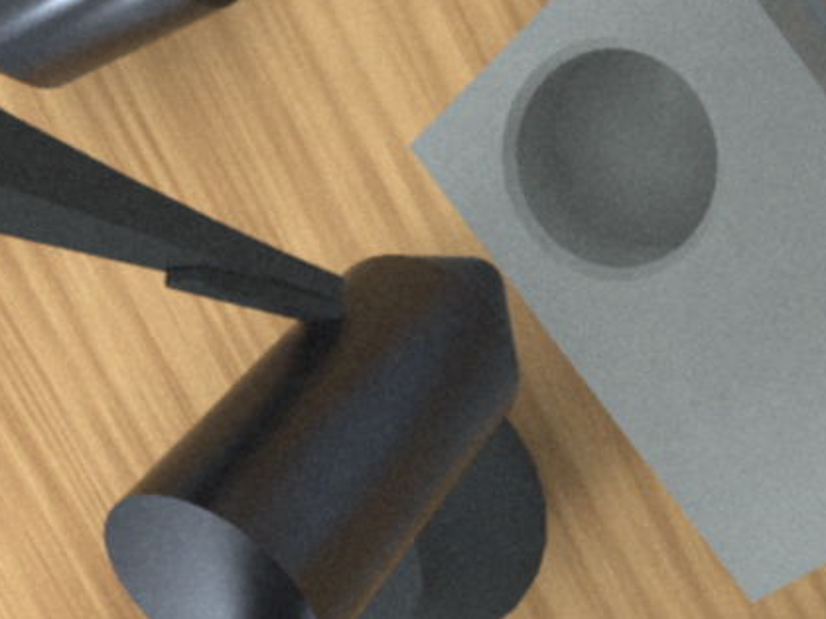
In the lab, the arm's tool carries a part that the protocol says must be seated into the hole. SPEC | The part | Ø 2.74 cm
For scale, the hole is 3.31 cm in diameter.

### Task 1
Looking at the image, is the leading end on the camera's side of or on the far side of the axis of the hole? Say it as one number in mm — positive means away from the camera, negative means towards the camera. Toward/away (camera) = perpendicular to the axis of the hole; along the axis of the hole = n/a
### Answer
8.9
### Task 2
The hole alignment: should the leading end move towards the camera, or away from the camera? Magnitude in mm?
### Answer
8.9 mm towards
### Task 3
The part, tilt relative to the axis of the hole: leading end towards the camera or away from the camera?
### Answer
Towards
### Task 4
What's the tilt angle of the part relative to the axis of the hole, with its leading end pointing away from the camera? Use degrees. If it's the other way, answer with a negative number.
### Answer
-8.9
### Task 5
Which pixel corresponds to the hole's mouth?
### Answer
(609, 163)
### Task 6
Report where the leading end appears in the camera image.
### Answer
(479, 281)
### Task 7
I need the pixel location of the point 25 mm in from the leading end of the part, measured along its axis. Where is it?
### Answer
(389, 386)
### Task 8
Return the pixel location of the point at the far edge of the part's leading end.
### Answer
(460, 289)
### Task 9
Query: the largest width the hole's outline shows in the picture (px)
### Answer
222
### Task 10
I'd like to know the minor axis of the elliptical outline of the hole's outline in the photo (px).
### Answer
200
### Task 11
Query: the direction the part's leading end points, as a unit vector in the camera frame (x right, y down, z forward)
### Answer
[0.45, -0.63, 0.63]
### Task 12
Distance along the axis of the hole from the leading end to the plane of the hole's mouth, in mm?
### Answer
33.9 mm
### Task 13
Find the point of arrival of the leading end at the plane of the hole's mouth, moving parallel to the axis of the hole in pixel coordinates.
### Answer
(580, 226)
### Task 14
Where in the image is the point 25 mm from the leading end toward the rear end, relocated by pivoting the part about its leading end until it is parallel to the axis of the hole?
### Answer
(384, 334)
